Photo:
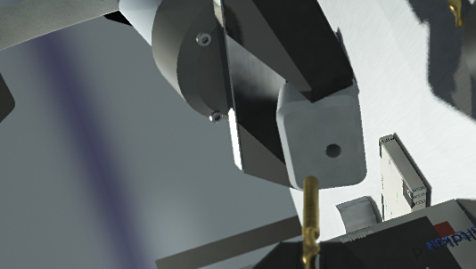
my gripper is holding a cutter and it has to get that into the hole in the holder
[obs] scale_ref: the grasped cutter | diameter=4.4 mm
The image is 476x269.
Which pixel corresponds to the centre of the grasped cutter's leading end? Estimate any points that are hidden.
(311, 181)
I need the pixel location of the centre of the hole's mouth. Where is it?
(333, 151)
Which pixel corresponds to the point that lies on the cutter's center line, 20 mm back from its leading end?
(311, 220)
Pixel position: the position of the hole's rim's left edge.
(325, 151)
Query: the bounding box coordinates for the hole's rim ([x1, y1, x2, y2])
[325, 144, 341, 158]
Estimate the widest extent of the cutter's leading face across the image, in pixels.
12
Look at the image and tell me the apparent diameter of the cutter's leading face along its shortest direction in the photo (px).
10
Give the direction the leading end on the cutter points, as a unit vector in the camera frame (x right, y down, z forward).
[-0.01, -0.55, 0.84]
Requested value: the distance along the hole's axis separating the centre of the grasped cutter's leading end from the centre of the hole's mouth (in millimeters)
16
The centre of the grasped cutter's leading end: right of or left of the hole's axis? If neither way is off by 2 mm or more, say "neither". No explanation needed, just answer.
Left
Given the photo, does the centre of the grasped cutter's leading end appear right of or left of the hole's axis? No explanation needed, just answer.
Left
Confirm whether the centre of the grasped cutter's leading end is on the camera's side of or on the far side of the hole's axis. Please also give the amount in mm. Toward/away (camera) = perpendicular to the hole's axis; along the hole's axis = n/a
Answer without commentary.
1 mm to the far side
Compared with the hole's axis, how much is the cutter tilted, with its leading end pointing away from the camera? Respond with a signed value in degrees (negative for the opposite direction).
4
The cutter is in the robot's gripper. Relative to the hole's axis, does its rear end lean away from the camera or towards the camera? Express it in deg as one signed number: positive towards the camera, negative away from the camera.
4
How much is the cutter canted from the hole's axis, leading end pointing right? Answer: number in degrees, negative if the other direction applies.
0
